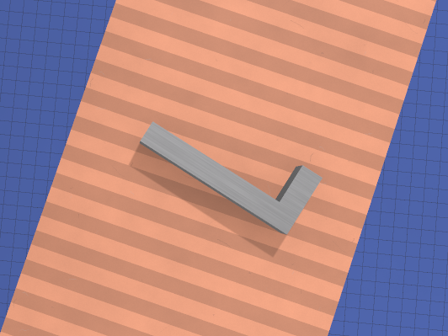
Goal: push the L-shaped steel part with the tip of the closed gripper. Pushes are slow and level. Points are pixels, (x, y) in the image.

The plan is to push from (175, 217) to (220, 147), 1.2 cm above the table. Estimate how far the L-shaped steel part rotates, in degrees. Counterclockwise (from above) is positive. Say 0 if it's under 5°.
-28
